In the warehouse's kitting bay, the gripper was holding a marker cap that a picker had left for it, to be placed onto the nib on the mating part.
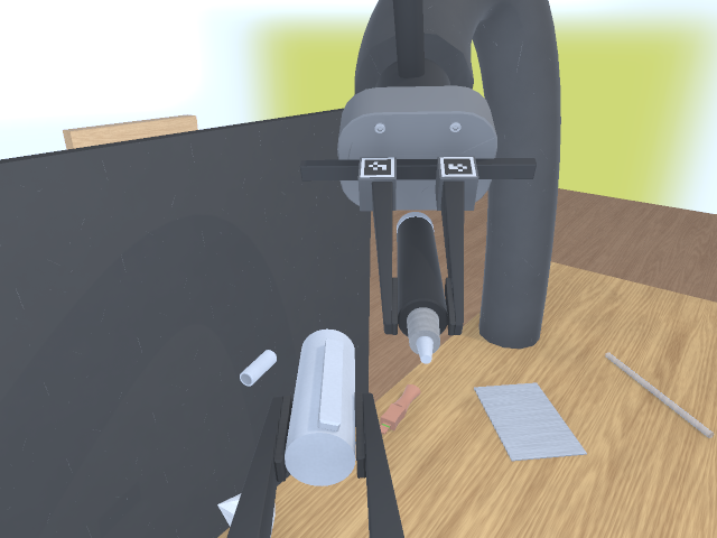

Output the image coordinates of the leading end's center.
(328, 351)
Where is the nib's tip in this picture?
(426, 359)
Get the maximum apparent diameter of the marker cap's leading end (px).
53
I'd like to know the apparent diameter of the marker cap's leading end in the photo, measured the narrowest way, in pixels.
44
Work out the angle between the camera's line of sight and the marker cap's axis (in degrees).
34
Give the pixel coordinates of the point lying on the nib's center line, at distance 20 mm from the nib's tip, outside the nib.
(429, 402)
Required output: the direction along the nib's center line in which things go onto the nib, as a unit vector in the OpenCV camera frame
[0.06, -0.46, 0.89]
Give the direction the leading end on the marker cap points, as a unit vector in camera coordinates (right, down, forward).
[-0.01, -0.42, 0.91]
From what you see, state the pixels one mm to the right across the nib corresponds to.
3.2
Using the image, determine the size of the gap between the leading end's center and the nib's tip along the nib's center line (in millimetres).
5
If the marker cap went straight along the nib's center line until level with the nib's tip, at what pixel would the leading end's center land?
(330, 341)
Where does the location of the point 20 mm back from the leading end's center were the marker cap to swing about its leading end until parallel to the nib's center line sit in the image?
(319, 395)
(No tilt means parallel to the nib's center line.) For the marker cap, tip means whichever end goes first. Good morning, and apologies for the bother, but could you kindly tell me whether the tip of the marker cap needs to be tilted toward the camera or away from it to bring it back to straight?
Toward
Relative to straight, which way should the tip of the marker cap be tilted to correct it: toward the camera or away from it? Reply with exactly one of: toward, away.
toward
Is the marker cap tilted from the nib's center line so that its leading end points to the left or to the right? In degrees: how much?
4° left
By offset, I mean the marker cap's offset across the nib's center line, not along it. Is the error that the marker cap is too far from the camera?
No
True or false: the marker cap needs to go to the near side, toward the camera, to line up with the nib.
False
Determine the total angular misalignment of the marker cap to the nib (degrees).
5
